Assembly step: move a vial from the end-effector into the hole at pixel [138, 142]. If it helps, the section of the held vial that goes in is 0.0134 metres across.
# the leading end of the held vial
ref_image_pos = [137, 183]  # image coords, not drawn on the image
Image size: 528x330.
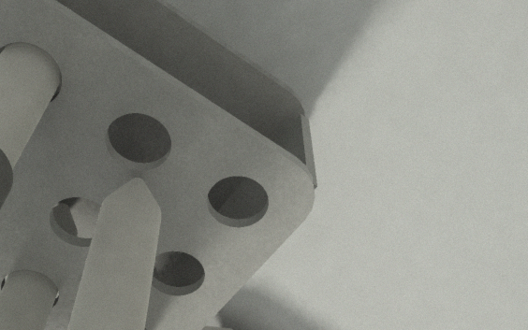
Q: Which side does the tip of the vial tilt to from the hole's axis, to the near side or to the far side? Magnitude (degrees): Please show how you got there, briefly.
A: If it were straight, the vial would be seen about 33° from end-on
It's seen about 35° from end-on
Its rear end leans 35 - 33 = 2° to the far side, so its tip points to the near side
Final answer: Near side, 2°

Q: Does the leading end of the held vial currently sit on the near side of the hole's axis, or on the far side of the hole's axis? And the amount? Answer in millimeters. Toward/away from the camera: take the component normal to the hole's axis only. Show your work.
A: Tip at [137, 183], hole at [138, 142]
Gap along the axis ≈ 1.4 mm
Pushed straight in, it lands at [138, 180]
Its miss has a component of 36.2 px to the far side
Scale that way ≈ 3.67 px/mm
Offset = 36.2 / 3.67 = 9.9 mm
Final answer: Far side, 9.9 mm

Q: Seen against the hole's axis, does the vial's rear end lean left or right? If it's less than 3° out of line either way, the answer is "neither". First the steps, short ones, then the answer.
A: Tip at [137, 183]
30 mm back along its center line: [119, 267]
If it were straight, that would be at [116, 263]
The difference has a component of 4.1 px right
At about 5.1 px/mm, that's 4.1 / 5.1 = 0.8 mm
Its rear end leans asin(0.8 / 30) = 2° that way, so its tip points left
Final answer: neither

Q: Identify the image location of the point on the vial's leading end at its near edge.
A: [139, 177]

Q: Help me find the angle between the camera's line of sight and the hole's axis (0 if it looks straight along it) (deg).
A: 30°

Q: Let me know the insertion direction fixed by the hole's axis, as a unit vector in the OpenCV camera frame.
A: [-0.01, -0.57, 0.82]

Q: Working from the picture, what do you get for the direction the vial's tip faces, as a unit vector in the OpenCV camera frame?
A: [-0.03, -0.60, 0.80]

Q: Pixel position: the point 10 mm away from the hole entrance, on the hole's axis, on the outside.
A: [132, 165]

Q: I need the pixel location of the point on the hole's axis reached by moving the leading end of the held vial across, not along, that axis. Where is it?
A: [137, 145]
